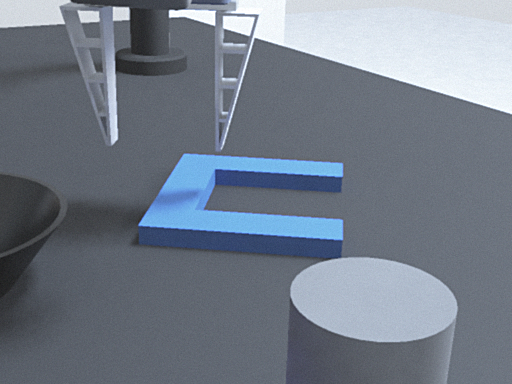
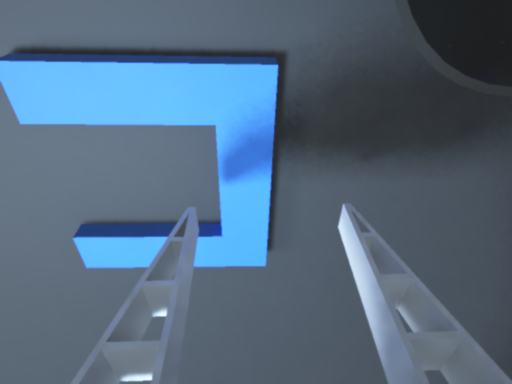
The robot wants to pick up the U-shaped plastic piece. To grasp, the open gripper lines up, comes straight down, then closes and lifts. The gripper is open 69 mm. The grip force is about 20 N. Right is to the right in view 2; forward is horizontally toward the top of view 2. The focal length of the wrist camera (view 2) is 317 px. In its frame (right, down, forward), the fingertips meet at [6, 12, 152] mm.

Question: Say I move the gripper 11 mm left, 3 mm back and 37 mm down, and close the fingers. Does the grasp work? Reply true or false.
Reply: true
